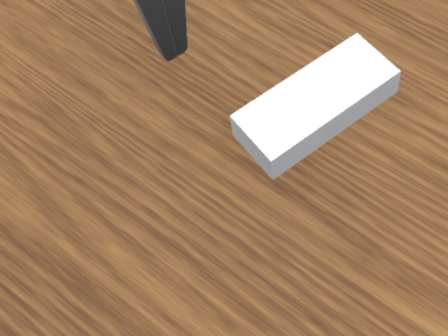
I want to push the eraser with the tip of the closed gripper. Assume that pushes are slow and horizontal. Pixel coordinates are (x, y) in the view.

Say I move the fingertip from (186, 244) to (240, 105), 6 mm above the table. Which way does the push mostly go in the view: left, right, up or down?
up

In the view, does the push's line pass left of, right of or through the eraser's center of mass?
Left of it

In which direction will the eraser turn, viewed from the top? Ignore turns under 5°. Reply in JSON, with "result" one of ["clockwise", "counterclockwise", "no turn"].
{"result": "clockwise"}
